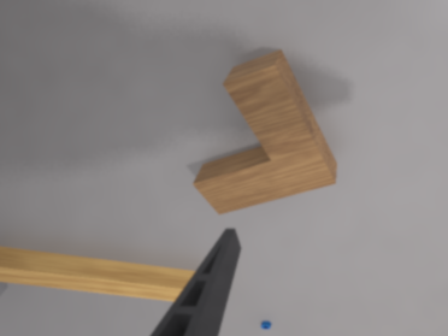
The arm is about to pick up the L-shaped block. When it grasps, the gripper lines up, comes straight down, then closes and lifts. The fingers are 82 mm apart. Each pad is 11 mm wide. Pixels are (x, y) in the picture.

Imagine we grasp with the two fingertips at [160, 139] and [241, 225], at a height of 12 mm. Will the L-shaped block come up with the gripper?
Yes
